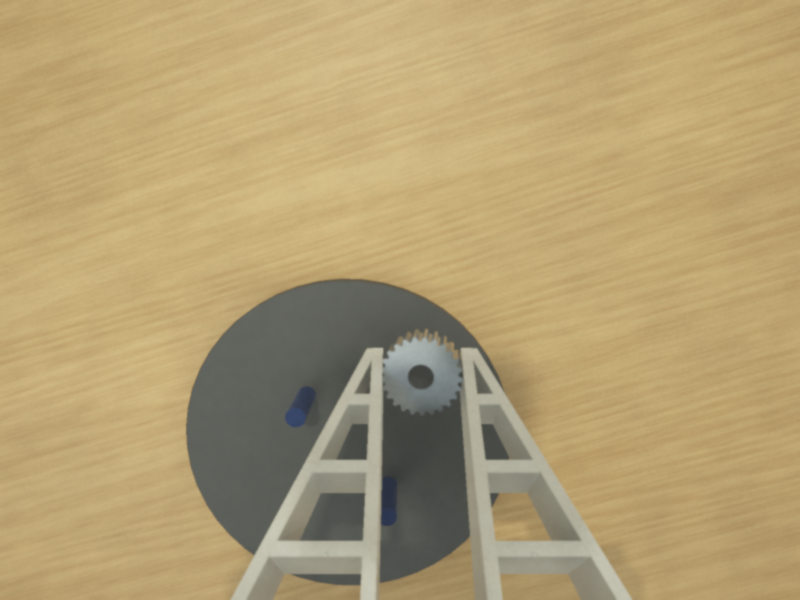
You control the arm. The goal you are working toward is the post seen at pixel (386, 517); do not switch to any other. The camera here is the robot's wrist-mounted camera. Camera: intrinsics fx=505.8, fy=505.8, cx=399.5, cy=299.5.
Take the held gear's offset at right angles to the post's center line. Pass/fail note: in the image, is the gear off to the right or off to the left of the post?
Off to the right

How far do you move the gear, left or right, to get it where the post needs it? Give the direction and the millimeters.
10.3 mm left

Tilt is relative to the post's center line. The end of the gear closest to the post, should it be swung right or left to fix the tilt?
It should be swung left.

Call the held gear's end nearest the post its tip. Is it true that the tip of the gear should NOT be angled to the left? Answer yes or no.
no

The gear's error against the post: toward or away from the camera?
Toward

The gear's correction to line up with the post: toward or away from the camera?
Away

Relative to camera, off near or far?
Near

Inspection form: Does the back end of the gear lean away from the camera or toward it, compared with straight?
The back end leans 3° away from the camera.
